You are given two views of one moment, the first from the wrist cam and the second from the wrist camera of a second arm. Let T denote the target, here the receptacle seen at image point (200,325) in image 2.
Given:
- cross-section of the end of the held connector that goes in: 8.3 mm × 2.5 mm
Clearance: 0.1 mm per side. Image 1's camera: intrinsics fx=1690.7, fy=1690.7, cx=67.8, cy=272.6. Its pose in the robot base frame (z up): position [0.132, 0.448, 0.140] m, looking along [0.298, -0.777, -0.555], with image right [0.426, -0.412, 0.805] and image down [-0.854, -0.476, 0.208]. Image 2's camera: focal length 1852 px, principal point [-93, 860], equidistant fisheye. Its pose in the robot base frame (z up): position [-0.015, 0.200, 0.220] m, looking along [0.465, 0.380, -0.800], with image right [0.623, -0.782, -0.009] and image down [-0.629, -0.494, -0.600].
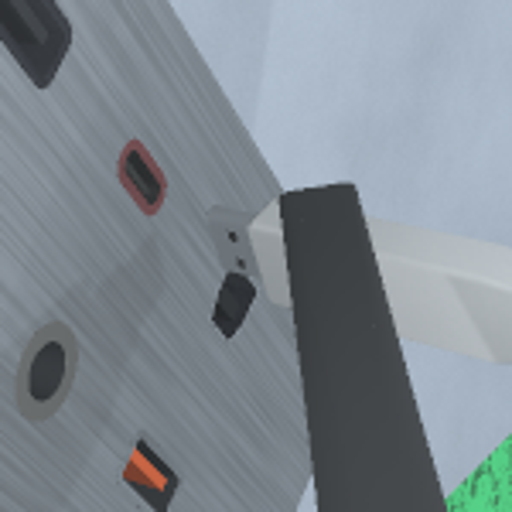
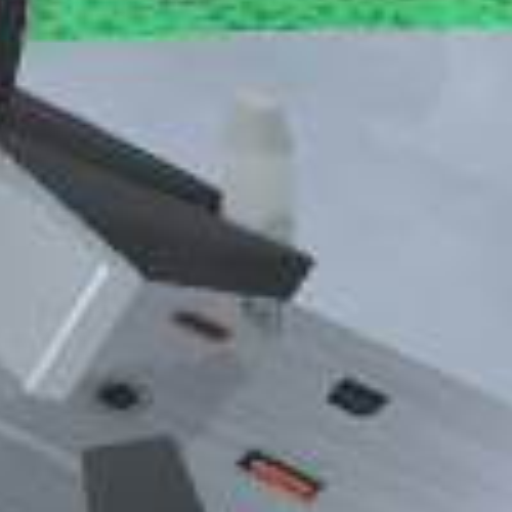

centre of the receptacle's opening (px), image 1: [142, 177]
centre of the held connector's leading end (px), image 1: [219, 237]
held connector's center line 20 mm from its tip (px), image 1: [376, 275]
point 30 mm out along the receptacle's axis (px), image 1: [405, 234]
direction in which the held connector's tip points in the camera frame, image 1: [-0.73, -0.20, 0.66]
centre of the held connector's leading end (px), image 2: [261, 325]
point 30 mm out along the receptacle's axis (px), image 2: [219, 165]
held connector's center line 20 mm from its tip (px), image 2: [259, 216]
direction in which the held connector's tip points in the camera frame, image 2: [0.14, 0.61, 0.78]
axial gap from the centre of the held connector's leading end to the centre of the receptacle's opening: 5.2 mm
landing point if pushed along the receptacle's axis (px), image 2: [257, 352]
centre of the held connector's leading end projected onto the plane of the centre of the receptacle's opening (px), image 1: [178, 228]
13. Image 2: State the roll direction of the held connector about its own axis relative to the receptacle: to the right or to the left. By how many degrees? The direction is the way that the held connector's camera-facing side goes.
21° left
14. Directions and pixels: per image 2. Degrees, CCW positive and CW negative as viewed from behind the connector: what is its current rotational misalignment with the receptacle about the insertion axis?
-21°
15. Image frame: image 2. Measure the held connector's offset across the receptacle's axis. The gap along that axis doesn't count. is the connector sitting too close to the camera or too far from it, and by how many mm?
too close to the camera, 4.7 mm
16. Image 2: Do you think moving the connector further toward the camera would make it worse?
Yes
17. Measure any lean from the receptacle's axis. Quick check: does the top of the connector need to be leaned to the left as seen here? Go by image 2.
No.
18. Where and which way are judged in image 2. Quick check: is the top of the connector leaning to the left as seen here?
Yes.
